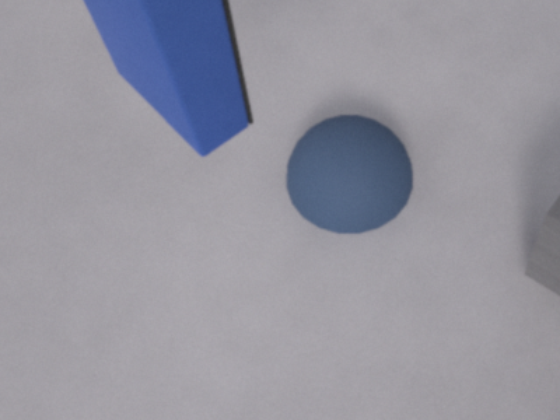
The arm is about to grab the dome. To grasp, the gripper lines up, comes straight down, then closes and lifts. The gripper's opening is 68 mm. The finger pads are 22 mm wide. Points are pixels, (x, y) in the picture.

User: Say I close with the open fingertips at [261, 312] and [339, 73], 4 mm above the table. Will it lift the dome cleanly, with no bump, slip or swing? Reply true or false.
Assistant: true
